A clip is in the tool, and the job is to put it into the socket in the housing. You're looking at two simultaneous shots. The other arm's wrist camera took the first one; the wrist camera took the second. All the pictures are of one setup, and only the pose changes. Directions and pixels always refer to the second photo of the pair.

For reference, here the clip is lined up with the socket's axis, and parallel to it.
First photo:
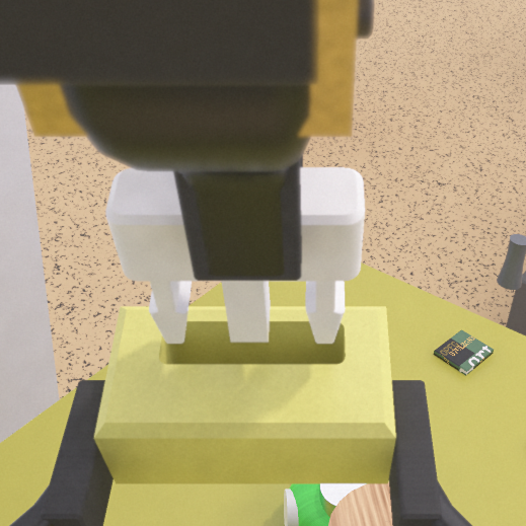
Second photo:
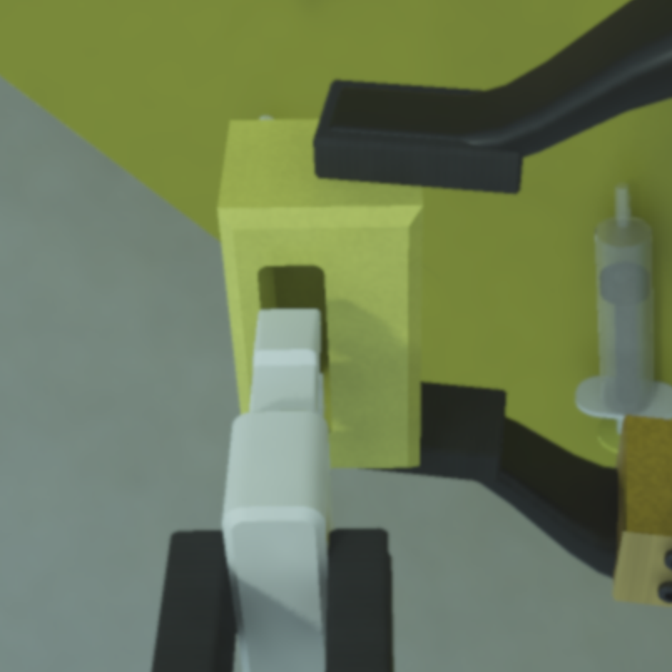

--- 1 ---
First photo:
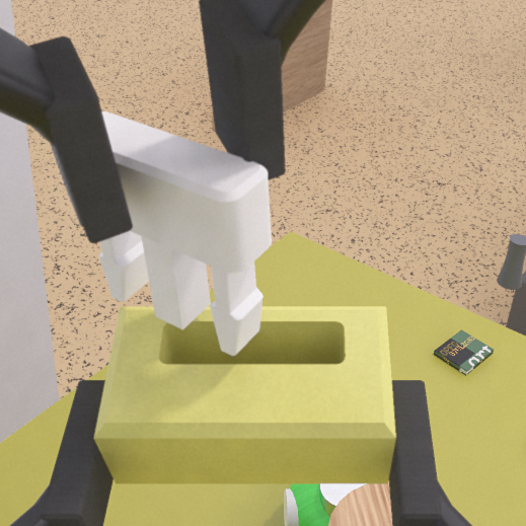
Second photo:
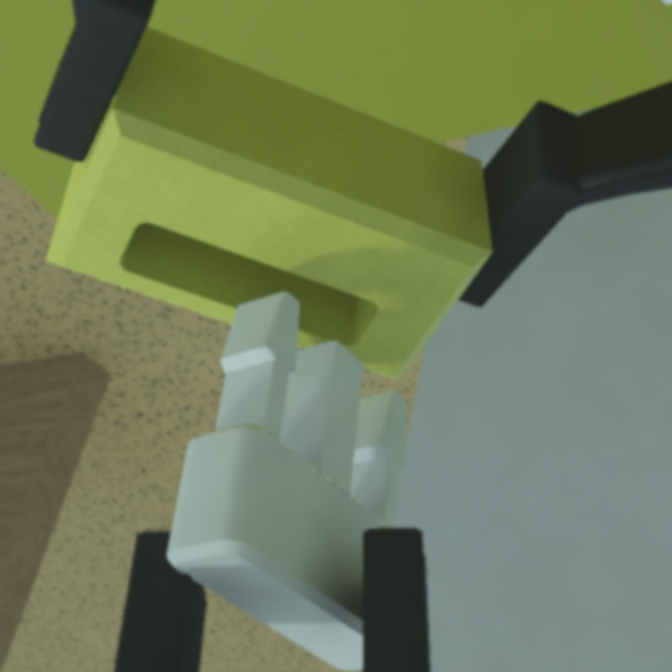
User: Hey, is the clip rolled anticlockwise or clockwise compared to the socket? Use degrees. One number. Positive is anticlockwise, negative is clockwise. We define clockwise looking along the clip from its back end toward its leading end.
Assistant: -32
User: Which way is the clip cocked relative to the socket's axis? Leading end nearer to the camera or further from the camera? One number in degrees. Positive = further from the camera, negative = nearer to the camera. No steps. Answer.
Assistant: -13
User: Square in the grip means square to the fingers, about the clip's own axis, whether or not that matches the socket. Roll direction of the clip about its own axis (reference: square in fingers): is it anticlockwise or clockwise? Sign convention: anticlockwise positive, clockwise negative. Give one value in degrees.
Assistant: 31
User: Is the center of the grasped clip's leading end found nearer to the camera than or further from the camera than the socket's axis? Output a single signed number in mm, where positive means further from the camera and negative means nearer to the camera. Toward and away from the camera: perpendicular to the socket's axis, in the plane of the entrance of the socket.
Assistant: 8.5
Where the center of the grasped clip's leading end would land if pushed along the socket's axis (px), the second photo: x=326, y=340
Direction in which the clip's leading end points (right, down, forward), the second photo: [0.08, -0.77, 0.63]

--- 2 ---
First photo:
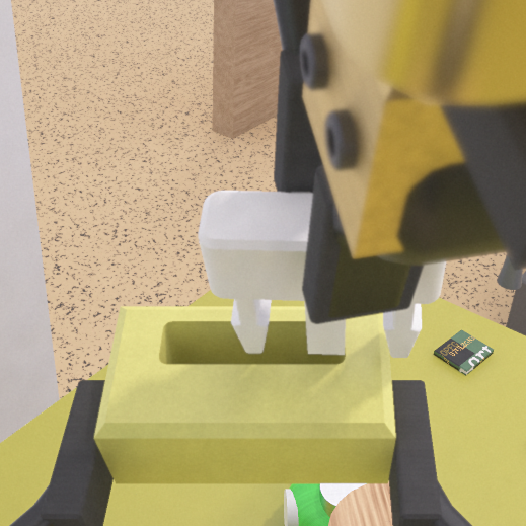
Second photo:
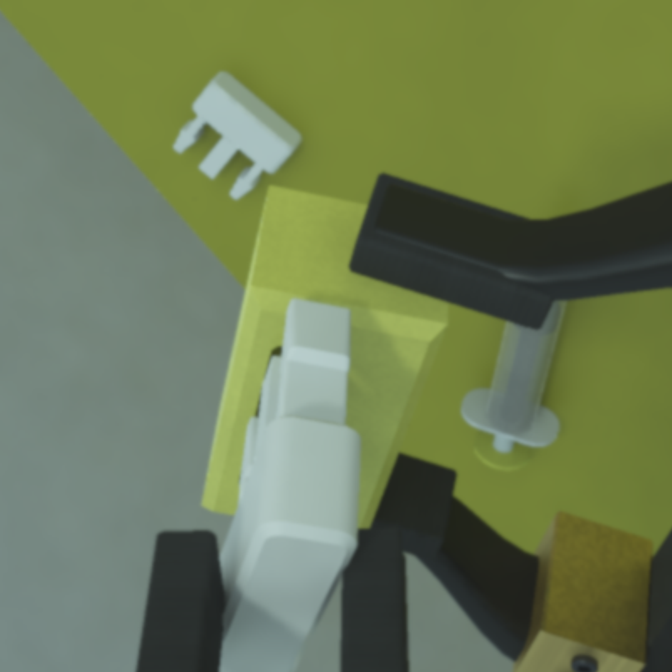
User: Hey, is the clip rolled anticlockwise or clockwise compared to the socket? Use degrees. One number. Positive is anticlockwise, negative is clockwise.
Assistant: -3
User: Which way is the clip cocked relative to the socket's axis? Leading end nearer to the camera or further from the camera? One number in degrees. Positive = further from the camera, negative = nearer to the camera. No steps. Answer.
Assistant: -2
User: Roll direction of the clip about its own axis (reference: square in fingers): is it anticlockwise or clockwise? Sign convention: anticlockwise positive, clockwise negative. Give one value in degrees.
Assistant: -16
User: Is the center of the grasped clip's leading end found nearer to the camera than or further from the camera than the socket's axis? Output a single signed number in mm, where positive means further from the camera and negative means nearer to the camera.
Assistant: -12.9
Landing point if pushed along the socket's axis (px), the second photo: x=297, y=364
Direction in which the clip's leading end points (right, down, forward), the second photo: [0.03, -0.69, 0.72]

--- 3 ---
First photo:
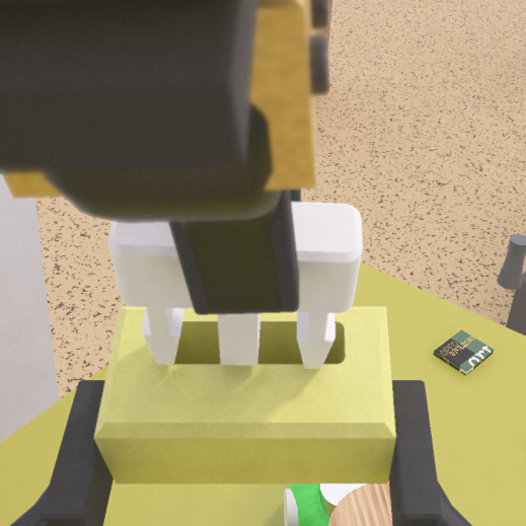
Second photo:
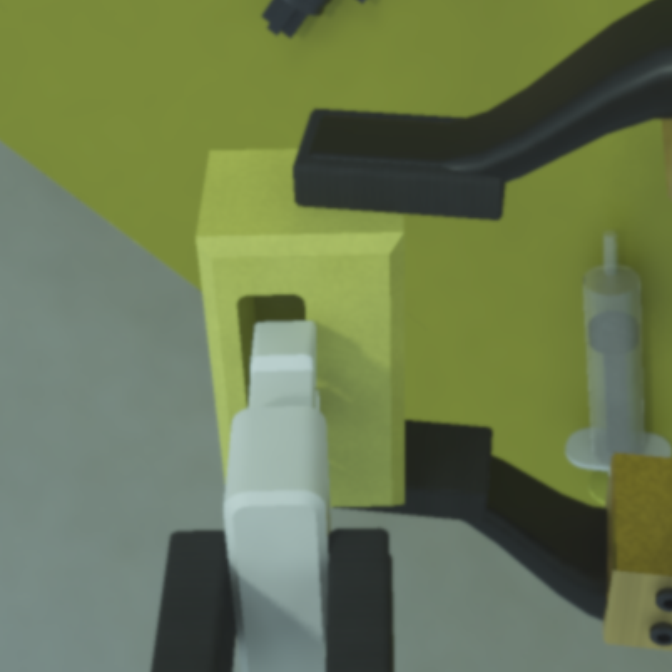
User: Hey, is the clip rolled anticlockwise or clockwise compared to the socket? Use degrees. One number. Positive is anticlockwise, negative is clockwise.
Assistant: 0
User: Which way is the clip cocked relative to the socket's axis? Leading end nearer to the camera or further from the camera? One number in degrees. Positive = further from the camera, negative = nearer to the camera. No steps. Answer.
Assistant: 3
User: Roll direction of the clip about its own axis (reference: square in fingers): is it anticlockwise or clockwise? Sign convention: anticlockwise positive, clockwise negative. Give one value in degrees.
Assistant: 0
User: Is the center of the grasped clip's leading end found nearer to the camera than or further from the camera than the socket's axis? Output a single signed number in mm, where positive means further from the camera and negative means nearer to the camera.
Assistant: 1.8
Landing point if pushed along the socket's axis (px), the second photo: x=291, y=399
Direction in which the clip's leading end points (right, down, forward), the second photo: [-0.03, -0.53, 0.85]

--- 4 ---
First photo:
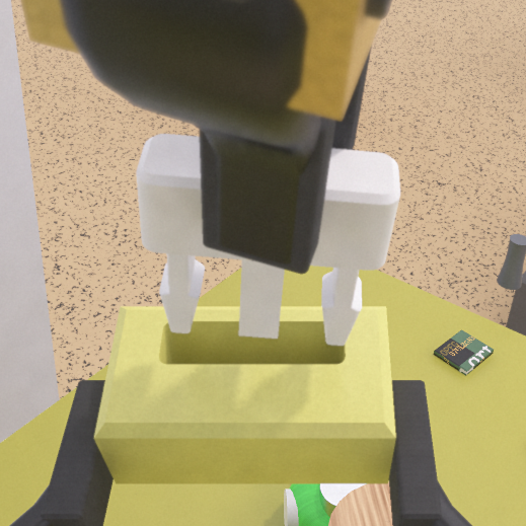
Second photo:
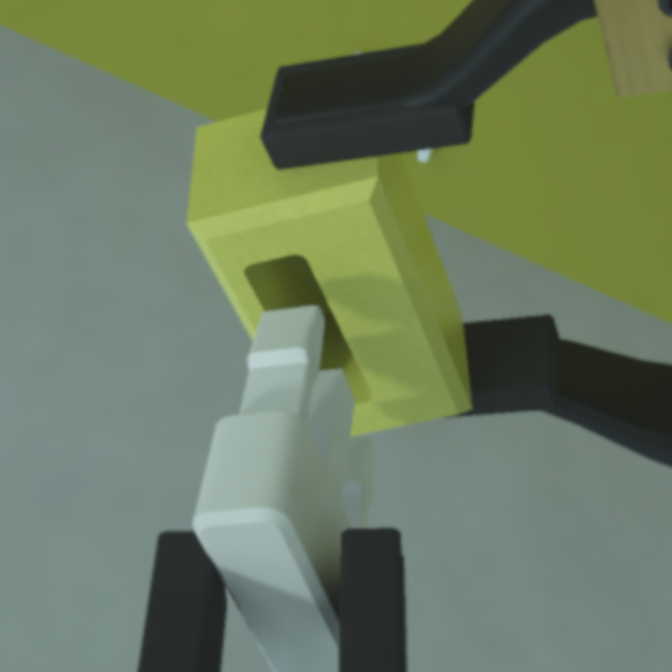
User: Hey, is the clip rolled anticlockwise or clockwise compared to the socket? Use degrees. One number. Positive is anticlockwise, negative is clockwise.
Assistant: -2
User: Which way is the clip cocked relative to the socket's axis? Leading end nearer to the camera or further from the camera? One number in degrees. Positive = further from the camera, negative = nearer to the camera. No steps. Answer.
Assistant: 3
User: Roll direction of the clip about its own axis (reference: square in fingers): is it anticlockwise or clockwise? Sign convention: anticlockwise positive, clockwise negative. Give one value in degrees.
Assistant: 14
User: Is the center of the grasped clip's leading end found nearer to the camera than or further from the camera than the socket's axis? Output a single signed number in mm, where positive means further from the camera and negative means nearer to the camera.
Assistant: -2.4
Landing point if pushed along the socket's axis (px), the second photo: x=321, y=325
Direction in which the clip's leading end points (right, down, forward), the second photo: [0.09, -0.63, 0.77]

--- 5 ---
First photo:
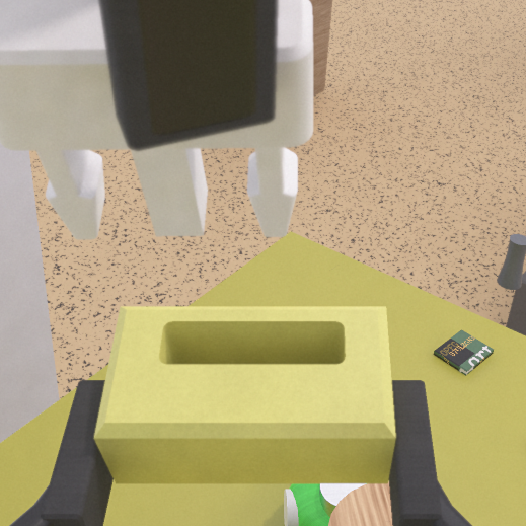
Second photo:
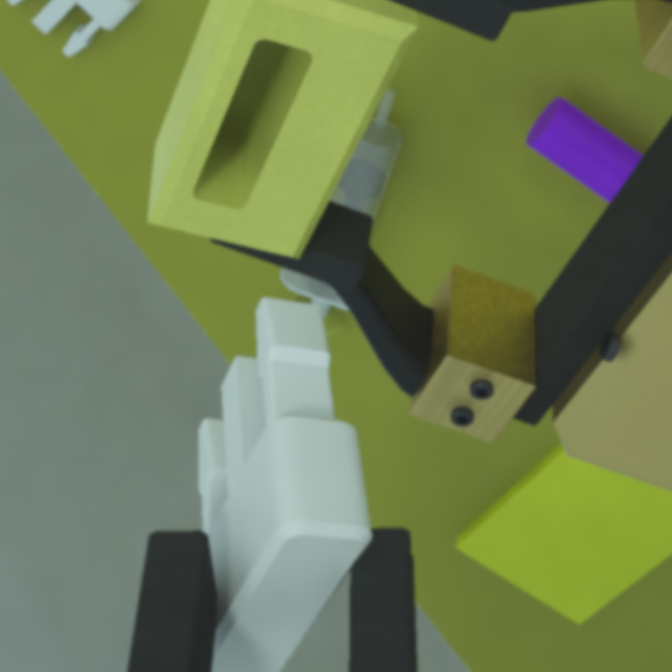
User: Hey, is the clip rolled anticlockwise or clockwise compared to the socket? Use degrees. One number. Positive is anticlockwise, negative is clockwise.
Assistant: 1
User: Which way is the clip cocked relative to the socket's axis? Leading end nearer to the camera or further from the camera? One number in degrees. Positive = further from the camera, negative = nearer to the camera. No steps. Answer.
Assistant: -2
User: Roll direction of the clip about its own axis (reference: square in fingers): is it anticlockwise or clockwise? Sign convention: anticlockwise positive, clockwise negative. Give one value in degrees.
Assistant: -22
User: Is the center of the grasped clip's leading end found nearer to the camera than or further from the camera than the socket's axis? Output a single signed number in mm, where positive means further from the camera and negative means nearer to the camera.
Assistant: 7.8
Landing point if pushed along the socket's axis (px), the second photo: x=259, y=168
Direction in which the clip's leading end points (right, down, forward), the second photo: [-0.13, -0.70, 0.70]
